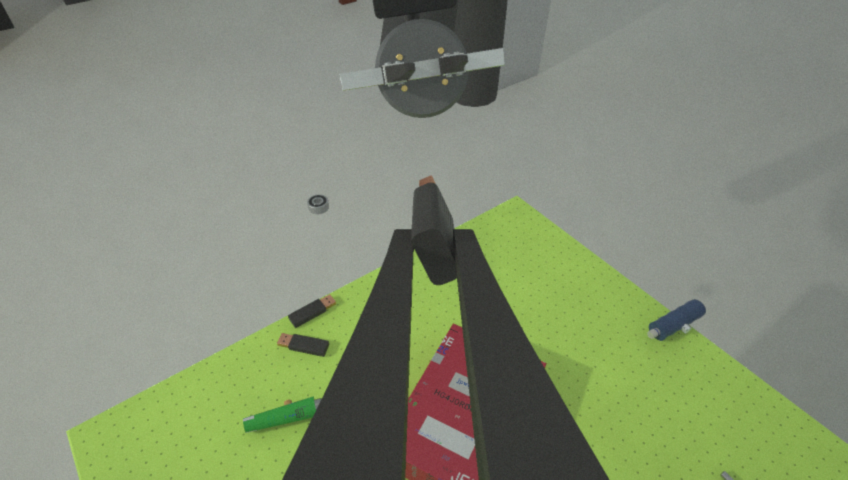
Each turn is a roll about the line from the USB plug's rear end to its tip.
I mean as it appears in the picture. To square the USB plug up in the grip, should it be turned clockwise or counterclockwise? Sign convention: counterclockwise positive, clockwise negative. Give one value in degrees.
-24
